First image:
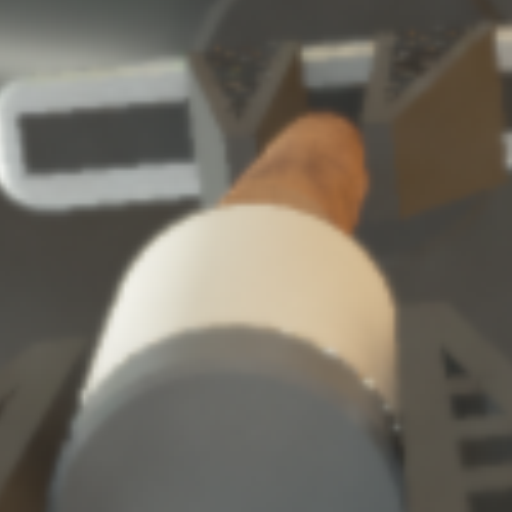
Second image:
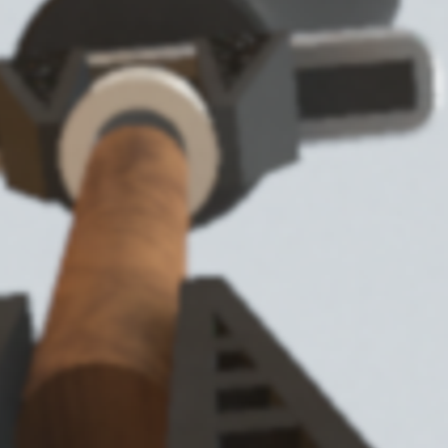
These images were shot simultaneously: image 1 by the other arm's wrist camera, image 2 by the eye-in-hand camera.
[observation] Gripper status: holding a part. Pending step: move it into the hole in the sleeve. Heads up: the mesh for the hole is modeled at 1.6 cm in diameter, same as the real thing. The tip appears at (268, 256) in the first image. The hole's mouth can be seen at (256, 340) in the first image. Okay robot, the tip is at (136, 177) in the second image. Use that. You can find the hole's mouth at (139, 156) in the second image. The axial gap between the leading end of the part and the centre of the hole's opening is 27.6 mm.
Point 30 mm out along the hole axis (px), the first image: (269, 248)
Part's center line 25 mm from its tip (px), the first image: (287, 223)
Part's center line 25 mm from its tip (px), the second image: (130, 225)
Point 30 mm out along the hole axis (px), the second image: (136, 177)
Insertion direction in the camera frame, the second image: [-0.08, -0.23, 0.97]
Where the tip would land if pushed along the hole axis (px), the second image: (139, 158)
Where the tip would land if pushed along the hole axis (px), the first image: (257, 342)
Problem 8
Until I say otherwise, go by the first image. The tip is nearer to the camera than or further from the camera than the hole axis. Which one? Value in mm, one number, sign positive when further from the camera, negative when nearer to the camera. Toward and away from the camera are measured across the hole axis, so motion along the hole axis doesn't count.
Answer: 0.2
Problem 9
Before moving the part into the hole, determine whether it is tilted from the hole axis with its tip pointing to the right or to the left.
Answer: Left
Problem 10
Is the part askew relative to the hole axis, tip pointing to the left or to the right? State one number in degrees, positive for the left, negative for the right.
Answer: 4
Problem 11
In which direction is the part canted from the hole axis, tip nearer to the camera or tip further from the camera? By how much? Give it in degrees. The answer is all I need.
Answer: 7° nearer
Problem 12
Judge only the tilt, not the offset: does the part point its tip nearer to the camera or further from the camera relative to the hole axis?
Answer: Nearer
